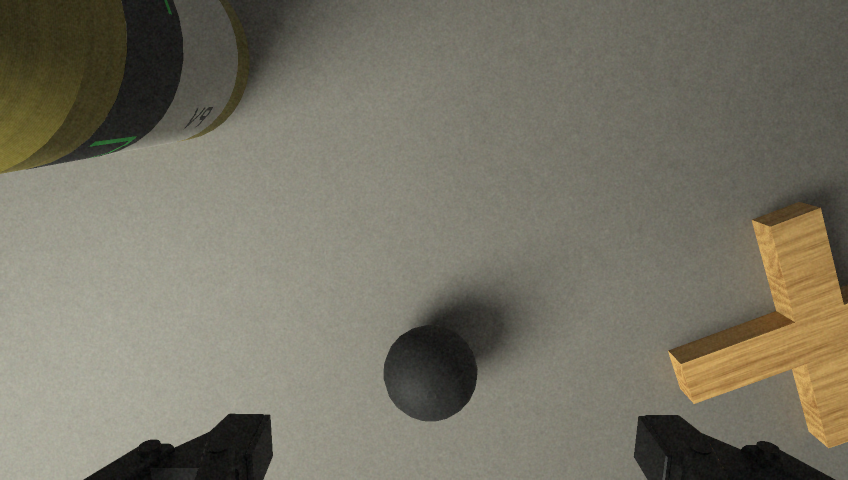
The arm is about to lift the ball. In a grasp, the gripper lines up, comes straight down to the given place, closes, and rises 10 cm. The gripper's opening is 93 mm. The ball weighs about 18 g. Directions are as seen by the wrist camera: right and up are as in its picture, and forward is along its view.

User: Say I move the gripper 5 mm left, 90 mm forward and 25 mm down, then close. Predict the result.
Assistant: It slips out as the fingers close.
